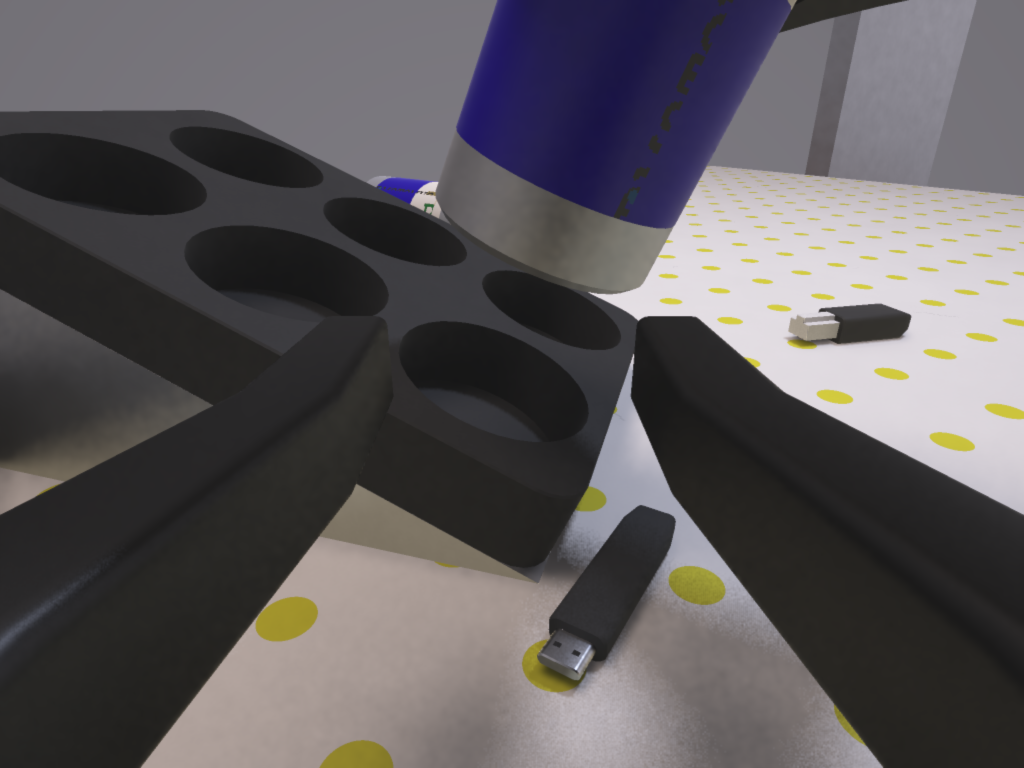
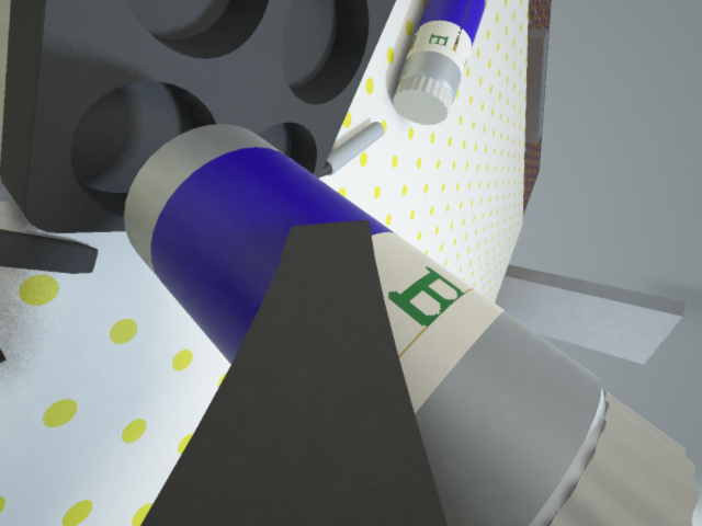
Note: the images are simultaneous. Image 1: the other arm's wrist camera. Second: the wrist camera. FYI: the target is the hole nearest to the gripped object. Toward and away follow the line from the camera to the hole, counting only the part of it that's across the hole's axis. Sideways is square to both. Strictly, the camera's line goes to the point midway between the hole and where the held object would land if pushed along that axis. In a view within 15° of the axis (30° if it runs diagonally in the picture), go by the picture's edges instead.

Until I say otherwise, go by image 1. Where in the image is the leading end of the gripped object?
(538, 241)
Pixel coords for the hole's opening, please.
(496, 375)
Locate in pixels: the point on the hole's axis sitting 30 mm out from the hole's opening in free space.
(544, 265)
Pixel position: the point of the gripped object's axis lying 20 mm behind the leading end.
(578, 148)
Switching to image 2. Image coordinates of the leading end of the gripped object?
(208, 201)
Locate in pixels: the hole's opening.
(156, 156)
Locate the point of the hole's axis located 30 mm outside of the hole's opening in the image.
(205, 201)
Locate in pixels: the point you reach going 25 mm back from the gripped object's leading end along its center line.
(261, 249)
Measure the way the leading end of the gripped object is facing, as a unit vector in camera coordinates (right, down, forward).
[-0.71, -0.57, 0.41]
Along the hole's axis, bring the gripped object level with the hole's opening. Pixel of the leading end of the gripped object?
(148, 147)
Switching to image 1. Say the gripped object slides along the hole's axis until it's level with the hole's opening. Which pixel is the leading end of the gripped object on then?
(482, 374)
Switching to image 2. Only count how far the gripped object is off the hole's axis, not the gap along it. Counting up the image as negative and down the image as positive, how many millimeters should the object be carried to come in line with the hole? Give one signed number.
+0.7 mm
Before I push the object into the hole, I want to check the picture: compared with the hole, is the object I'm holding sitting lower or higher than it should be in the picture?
higher
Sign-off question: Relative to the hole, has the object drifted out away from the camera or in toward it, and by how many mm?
In toward the camera, 4.1 mm
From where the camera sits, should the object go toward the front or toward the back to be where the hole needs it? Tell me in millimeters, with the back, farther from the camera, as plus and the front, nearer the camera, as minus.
+4.1 mm
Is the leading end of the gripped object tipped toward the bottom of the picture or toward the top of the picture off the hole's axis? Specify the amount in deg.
0°
